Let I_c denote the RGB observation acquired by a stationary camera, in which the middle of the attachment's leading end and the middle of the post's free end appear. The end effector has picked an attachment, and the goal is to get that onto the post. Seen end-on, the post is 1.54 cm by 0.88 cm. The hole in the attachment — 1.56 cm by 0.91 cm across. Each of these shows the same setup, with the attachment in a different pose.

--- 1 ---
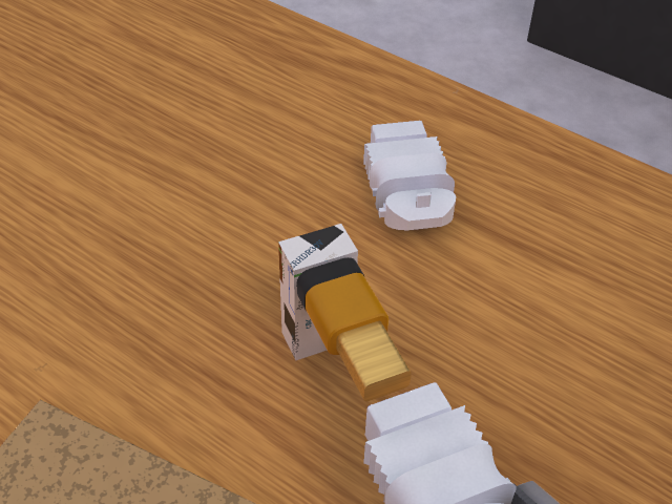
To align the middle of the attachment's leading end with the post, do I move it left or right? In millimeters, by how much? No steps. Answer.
0 mm
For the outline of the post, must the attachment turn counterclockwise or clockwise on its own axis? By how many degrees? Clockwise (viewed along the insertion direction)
0°
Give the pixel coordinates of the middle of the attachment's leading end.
(400, 408)
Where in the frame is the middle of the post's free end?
(387, 386)
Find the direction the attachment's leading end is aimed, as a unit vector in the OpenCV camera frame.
[-0.39, -0.67, 0.63]

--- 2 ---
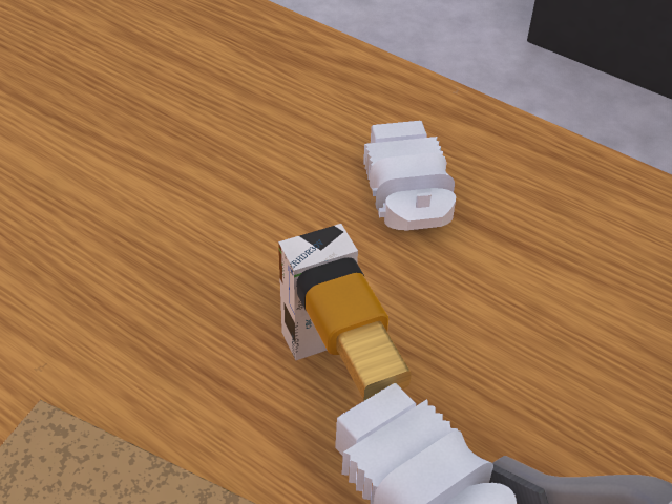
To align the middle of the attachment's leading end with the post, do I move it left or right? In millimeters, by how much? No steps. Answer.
10 mm right
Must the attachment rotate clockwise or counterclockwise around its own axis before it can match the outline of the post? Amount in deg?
2° counterclockwise
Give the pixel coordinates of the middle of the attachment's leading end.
(365, 415)
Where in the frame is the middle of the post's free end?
(387, 386)
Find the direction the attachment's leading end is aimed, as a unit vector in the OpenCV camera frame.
[-0.60, -0.56, 0.57]

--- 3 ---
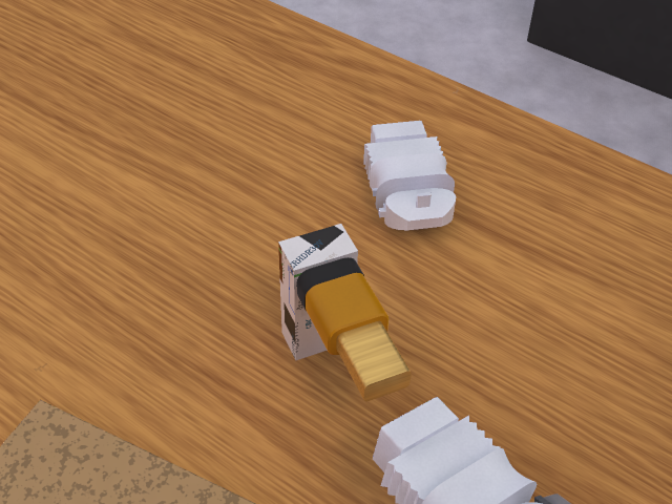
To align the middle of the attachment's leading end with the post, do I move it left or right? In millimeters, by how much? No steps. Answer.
2 mm right
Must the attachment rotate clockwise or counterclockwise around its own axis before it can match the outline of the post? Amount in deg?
9° counterclockwise
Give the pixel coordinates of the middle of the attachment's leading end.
(404, 427)
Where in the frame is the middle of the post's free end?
(387, 386)
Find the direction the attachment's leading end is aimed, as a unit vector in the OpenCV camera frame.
[-0.60, -0.59, 0.54]

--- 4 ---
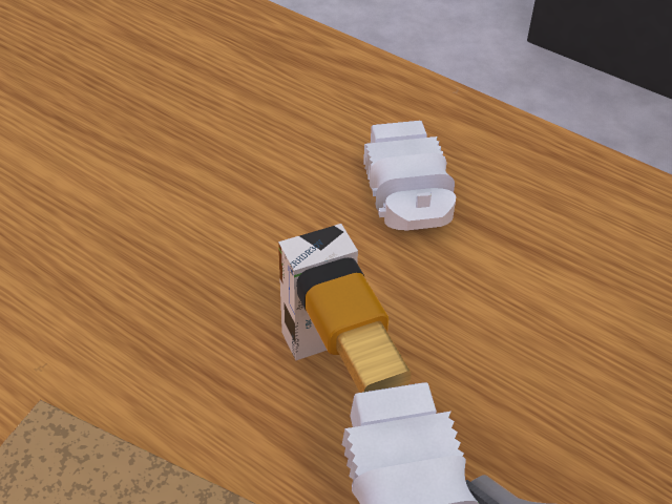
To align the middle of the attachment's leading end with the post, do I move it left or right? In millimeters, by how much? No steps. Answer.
2 mm right
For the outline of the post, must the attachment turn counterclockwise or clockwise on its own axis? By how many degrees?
1° counterclockwise
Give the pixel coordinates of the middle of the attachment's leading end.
(388, 399)
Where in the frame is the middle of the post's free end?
(387, 386)
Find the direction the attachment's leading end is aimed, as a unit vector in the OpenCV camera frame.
[-0.20, -0.81, 0.56]

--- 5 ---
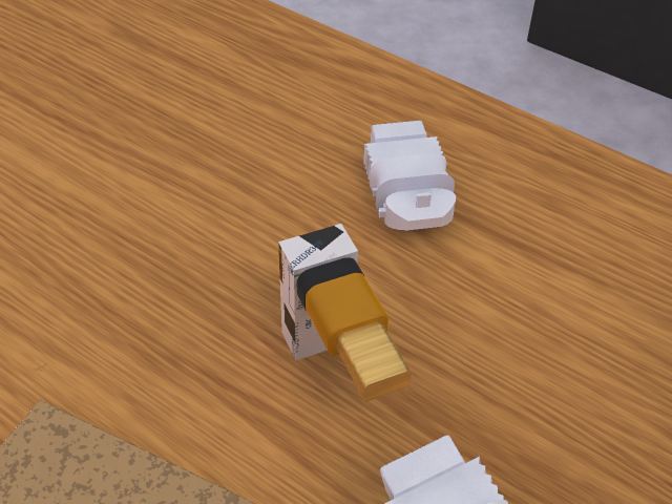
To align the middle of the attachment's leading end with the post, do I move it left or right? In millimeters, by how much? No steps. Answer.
3 mm right
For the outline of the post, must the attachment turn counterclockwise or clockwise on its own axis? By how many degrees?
12° clockwise
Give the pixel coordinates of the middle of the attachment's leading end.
(416, 462)
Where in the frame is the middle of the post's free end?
(387, 386)
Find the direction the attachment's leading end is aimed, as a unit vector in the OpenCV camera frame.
[-0.39, -0.67, 0.63]
